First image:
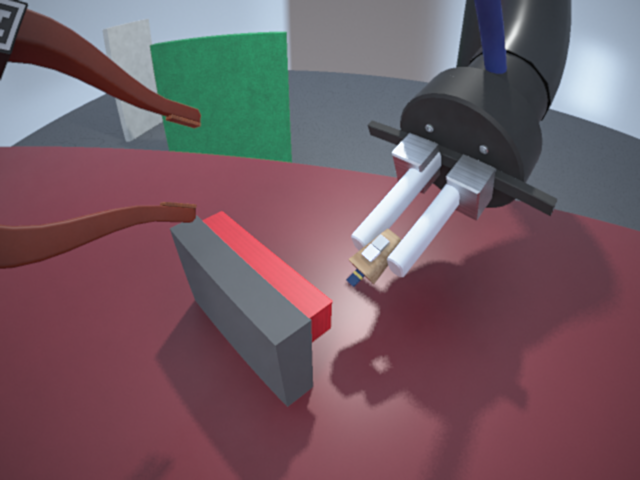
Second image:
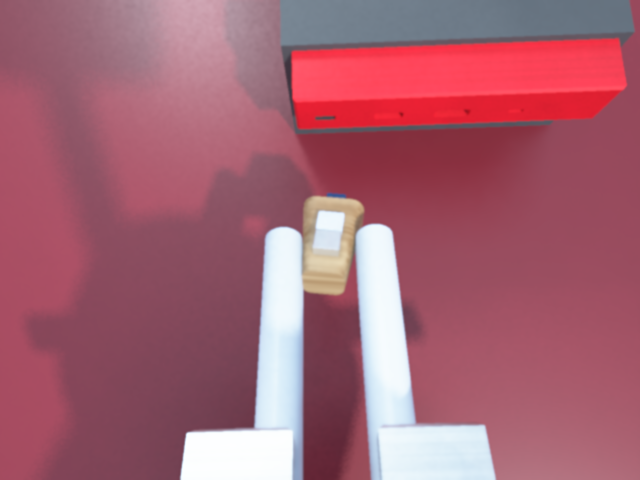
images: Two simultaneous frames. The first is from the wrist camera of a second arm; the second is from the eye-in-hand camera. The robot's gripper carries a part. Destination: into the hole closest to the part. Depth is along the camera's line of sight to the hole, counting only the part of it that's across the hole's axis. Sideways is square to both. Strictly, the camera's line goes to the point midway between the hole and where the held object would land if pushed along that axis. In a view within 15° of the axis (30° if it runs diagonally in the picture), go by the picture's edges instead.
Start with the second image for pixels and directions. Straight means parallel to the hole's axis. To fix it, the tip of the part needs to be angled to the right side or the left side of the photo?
It needs to be angled to the left side.
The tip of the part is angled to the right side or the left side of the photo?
It is angled to the right side.
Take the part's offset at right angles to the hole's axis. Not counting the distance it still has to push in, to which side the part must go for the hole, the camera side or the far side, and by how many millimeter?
To the camera side, 3.7 mm.
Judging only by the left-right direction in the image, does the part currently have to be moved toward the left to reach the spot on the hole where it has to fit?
Yes
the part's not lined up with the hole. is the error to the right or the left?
to the right
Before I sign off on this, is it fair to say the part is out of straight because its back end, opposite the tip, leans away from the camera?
No
